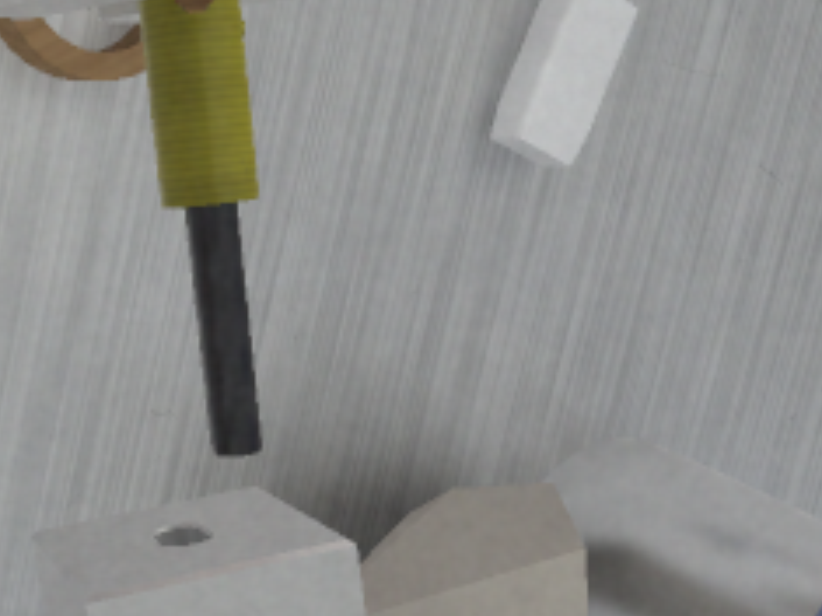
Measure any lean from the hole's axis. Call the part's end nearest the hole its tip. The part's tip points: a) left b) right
a
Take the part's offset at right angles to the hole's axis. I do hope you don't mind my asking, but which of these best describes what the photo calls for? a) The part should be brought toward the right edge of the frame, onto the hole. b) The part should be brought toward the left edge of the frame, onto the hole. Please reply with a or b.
b
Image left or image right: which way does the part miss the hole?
Image right
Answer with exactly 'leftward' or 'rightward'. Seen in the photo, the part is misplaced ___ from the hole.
rightward
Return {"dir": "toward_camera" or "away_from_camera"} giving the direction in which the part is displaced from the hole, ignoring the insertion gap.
{"dir": "toward_camera"}
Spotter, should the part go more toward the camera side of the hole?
No
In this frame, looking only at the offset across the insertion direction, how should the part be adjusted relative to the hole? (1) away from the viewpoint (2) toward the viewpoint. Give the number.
1
